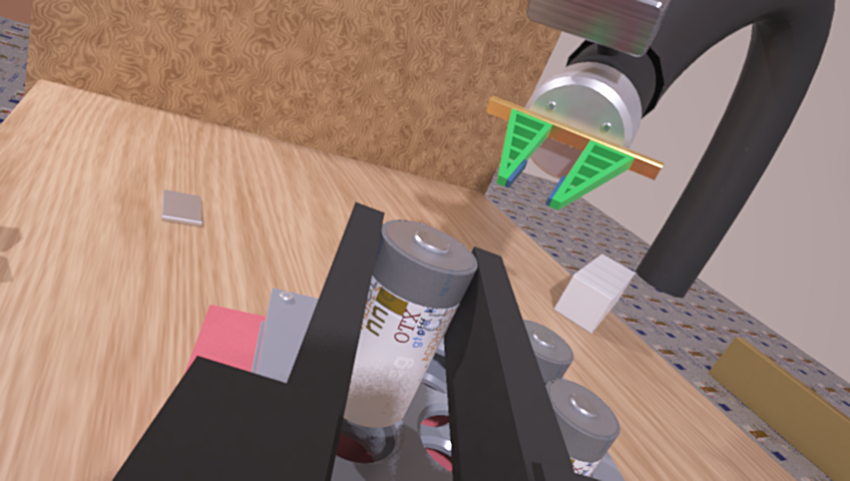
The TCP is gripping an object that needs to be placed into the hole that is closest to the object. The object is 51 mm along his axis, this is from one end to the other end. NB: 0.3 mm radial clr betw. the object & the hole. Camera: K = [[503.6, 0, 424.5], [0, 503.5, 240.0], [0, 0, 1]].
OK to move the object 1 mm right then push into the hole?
Yes. It's already straight, so go ahead.
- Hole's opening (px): (357, 421)
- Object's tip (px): (364, 392)
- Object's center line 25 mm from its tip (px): (395, 323)
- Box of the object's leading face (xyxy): [320, 361, 406, 428]
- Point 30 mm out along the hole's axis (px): (393, 341)
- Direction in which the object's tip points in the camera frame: [-0.37, 0.85, 0.36]
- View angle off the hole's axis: 48°

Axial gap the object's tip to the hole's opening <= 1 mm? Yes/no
No
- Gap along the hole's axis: 11 mm
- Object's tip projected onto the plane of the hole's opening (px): (352, 419)
